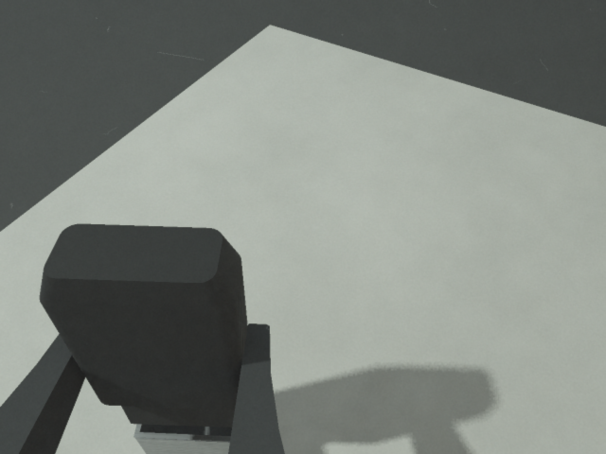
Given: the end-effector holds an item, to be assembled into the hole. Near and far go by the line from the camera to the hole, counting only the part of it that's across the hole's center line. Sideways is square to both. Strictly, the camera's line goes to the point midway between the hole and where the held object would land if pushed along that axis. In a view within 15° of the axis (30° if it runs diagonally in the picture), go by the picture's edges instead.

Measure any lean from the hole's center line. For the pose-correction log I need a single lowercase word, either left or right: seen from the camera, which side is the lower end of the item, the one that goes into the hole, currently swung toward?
left
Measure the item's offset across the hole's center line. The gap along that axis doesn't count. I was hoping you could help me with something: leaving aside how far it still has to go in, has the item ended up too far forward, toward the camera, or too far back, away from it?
back
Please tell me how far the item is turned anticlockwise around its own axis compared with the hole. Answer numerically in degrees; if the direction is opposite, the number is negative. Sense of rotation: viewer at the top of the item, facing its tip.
0
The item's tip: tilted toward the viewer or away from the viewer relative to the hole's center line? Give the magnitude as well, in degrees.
Toward, 3°
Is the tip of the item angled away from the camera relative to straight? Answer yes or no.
no
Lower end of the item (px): (187, 409)
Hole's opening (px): (196, 417)
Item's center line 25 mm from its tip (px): (169, 353)
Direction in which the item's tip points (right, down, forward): [-0.02, 0.70, 0.71]
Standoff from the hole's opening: 2.5 mm
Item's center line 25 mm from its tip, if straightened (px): (167, 360)
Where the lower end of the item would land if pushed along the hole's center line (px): (189, 413)
